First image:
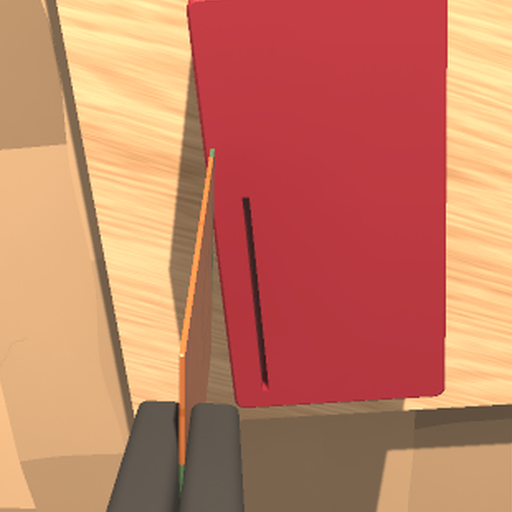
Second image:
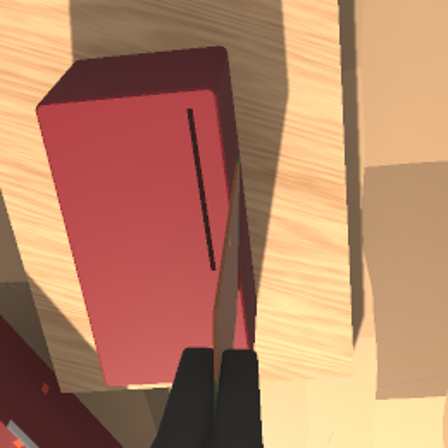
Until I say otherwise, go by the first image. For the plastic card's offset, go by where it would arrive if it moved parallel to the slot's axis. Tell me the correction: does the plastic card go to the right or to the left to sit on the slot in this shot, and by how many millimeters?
To the right, 12 millimeters
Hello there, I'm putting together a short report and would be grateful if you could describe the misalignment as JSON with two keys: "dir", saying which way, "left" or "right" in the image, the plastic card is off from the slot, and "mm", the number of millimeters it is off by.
{"dir": "left", "mm": 12}
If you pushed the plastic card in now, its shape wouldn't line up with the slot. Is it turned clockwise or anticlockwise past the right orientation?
It's turned clockwise past it.
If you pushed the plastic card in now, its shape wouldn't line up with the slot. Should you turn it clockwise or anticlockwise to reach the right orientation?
Turn it anticlockwise.
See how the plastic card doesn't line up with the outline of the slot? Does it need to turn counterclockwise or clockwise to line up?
counterclockwise
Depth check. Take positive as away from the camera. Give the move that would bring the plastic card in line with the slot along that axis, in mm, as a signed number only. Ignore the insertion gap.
+13
